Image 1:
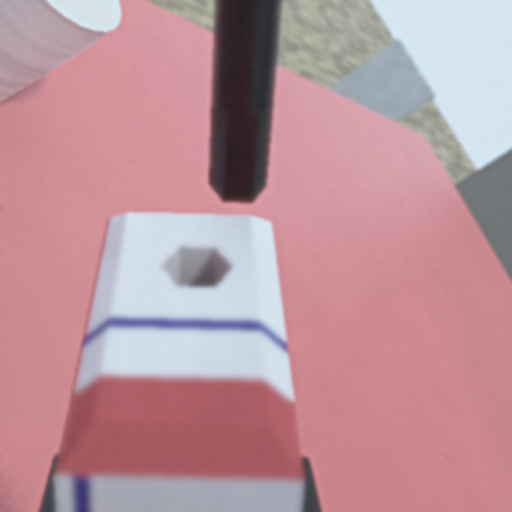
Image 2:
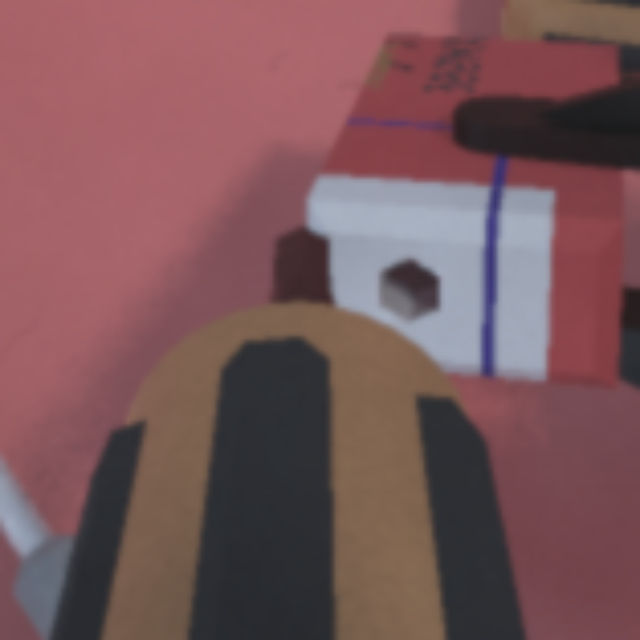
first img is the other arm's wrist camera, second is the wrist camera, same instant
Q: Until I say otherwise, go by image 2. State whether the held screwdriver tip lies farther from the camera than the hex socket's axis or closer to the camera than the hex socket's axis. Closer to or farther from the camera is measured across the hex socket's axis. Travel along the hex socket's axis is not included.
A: Closer
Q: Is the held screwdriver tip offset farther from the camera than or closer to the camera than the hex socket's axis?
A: Closer
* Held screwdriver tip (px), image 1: (237, 187)
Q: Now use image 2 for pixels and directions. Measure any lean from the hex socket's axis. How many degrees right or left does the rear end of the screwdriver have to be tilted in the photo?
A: 9° left.
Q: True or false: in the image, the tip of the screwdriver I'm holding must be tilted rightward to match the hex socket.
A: True
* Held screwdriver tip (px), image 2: (302, 252)
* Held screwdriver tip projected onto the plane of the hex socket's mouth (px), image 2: (306, 244)
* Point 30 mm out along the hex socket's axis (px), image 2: (356, 484)
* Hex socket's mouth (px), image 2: (409, 291)
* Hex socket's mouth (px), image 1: (196, 264)
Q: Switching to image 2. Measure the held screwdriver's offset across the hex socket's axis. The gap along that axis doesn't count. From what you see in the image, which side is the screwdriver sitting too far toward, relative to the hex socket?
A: The left
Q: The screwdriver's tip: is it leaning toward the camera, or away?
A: away
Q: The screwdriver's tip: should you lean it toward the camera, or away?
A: toward
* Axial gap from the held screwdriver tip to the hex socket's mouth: 2 mm
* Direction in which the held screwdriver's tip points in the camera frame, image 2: [0.02, -0.21, 0.98]
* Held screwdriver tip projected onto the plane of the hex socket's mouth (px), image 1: (236, 203)
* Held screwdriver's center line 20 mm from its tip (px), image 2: (300, 367)
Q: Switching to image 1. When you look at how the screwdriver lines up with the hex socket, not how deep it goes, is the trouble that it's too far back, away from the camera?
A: Yes
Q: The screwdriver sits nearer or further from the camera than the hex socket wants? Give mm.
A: Further, 9 mm.
